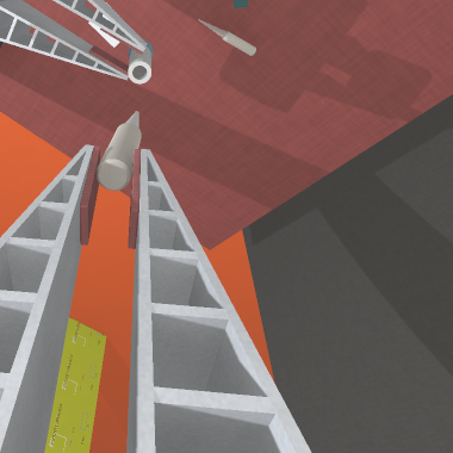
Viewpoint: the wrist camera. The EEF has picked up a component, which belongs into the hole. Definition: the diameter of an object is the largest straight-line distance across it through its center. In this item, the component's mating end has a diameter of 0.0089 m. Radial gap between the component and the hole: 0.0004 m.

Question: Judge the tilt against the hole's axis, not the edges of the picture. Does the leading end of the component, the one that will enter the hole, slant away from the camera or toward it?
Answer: away
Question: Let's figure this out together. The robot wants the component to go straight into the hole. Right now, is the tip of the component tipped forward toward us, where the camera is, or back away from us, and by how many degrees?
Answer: Back away from us, 11 degrees.
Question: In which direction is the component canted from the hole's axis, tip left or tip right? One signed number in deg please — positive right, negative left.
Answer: 5
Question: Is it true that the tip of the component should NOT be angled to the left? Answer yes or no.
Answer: no
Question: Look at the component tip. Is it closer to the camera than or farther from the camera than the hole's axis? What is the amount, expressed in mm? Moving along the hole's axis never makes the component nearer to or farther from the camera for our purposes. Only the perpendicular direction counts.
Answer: 4 mm farther
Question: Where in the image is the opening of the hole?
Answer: (139, 72)
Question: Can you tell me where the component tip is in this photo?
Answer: (136, 112)
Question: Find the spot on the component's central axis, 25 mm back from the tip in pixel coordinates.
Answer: (131, 125)
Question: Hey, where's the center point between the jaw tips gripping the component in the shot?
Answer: (116, 165)
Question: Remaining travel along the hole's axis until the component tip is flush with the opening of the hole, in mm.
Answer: 51 mm
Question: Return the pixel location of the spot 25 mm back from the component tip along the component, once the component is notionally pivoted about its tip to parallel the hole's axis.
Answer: (135, 135)
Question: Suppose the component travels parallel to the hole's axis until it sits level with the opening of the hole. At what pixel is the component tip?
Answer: (138, 78)
